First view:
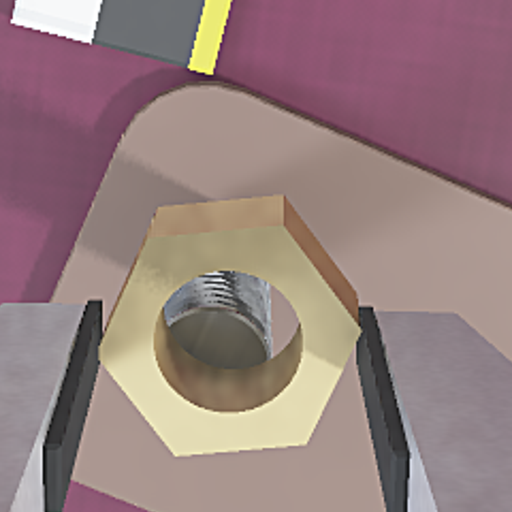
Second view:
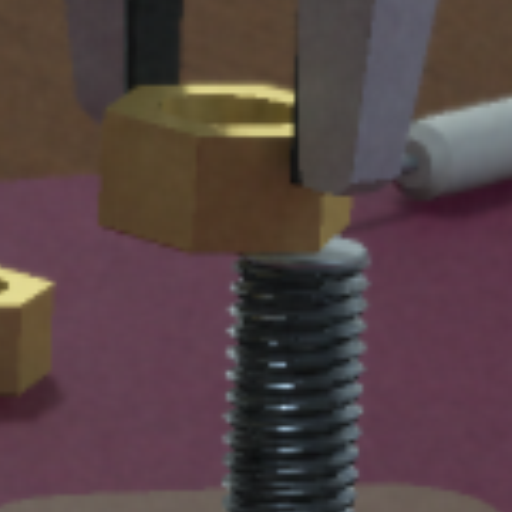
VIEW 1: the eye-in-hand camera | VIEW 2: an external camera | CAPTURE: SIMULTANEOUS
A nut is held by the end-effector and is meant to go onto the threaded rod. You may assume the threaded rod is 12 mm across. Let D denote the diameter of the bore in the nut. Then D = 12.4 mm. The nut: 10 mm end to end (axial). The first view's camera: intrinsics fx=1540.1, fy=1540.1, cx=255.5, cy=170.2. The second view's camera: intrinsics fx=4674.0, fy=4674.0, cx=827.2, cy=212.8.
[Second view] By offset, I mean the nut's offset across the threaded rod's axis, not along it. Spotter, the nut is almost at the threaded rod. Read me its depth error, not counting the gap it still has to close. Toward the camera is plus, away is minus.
+2.7 mm
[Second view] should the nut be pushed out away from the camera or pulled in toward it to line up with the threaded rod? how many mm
pushed out away from the camera, 2.7 mm
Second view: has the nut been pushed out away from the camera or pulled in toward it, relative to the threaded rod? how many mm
pulled in toward the camera, 2.7 mm
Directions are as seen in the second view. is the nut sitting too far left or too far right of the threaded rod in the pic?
too far left
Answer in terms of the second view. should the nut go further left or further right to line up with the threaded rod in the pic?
further right
